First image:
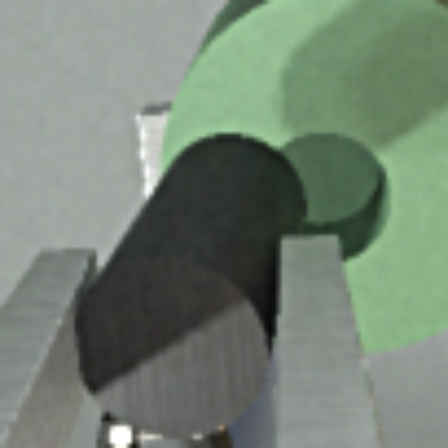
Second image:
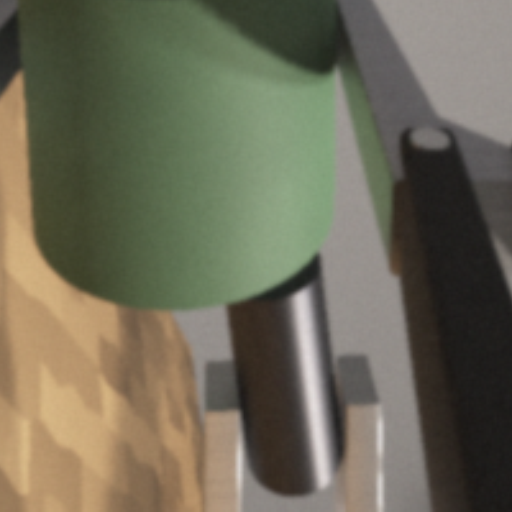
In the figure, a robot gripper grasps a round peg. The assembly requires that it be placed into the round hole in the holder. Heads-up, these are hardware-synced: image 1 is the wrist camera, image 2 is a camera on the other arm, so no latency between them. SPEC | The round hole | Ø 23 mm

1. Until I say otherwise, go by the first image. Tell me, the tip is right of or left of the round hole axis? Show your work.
Tip at [232, 204], round hole at [322, 199]
Gap along the axis ≈ 18.7 mm
Pushed straight in, it lands at [238, 170]
Its miss has a component of 85.5 px left
Scale that way ≈ 5.98 px/mm
Offset = 85.5 / 5.98 = 14.3 mm
So: left
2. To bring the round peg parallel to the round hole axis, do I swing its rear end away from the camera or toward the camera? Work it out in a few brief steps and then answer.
Tip at [232, 204]
30 mm back along its center line: [194, 290]
If it were straight, that would be at [219, 278]
The difference has a component of 14.3 px away from the camera
At about 7.57 px/mm, that's 14.3 / 7.57 = 1.9 mm
Its rear end leans asin(1.9 / 30) = 4° that way, so its tip points toward the camera
So: toward
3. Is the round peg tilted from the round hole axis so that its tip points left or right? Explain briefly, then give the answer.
Tip at [232, 204]
30 mm back along its center line: [194, 290]
If it were straight, that would be at [219, 278]
The difference has a component of 24.5 px left
At about 7.94 px/mm, that's 24.5 / 7.94 = 3.1 mm
Its rear end leans asin(3.1 / 30) = 6° that way, so its tip points right
So: right
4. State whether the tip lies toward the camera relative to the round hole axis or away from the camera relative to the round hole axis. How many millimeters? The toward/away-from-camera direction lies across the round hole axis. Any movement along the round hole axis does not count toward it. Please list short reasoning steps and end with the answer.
The first image: tip at [232, 204], round hole at [322, 199]
The second image: tip at [270, 263], round hole at [207, 205]
Let g be the gap along the axis, d the offset away from the first image's camera, and s the offset to the right in the first image
s ≈ -14.3 mm
In the first image it looks -0.2 mm out along the axis: 0.3 g + 0.95 d + 0.12 s = -0.2
In the second image it looks 12.2 mm out along the axis: 0.82 g + 0.57 d + 0.05 s = 12.2
Solving: g = 18.8 mm, d = -4.3 mm
So: toward, 4.3 mm
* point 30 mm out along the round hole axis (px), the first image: [327, 263]
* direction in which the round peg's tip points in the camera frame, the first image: [0.13, -0.27, 0.95]
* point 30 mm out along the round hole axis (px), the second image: [210, 332]
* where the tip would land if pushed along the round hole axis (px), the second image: [270, 187]
